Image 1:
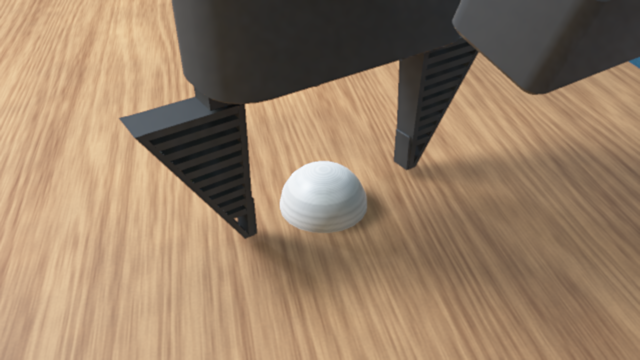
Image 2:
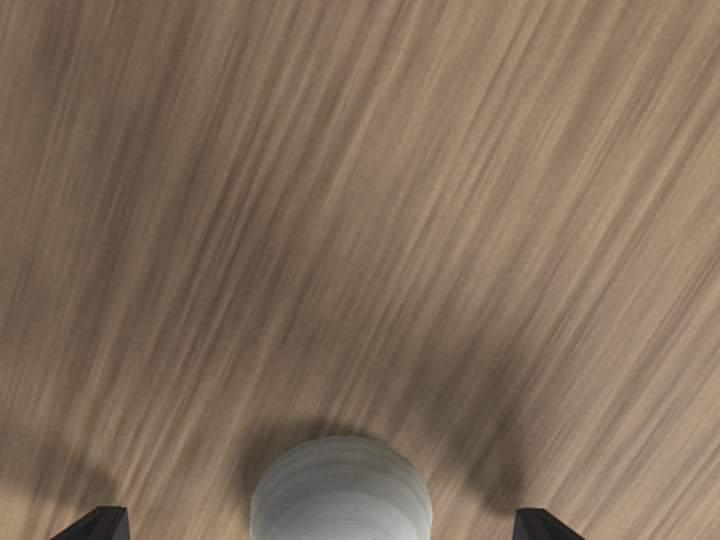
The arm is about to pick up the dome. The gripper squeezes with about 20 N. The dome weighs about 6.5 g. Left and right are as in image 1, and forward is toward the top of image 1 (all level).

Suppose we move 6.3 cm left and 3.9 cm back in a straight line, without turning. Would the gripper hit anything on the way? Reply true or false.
true
